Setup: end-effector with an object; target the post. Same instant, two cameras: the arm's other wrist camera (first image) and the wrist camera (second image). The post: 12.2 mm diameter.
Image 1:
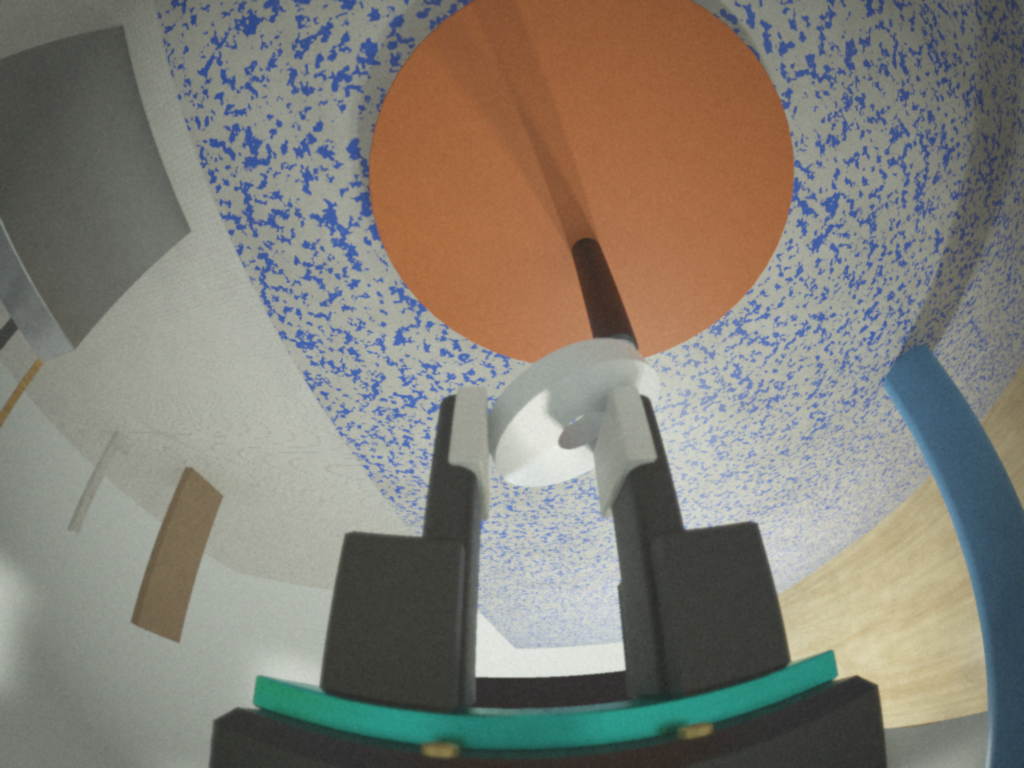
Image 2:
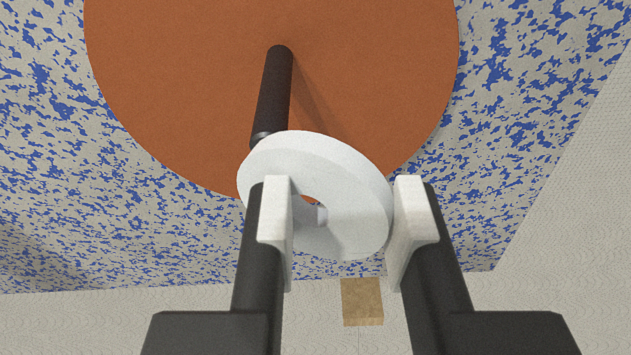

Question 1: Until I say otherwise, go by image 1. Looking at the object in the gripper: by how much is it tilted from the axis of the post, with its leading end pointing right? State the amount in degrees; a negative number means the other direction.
-21

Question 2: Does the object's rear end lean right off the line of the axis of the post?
Yes

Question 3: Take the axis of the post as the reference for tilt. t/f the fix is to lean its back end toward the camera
true

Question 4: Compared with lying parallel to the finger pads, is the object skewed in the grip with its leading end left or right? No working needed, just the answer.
Left

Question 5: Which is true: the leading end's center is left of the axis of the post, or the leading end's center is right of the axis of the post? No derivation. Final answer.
Left
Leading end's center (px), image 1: [568, 409]
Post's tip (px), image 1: [618, 353]
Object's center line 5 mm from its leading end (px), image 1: [578, 424]
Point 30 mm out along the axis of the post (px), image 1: [641, 440]
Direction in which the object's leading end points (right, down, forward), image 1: [-0.37, -0.67, 0.64]
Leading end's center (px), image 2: [317, 192]
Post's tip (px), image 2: [267, 148]
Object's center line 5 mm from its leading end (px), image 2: [311, 205]
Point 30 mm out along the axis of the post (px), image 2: [257, 225]
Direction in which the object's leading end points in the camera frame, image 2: [0.37, -0.67, 0.65]
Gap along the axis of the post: 19.5 mm
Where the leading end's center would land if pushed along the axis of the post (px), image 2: [316, 146]
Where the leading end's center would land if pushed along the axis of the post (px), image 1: [561, 355]

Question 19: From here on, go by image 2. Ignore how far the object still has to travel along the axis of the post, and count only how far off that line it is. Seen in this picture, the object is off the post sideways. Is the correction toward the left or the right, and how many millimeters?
Toward the left, 15.8 mm
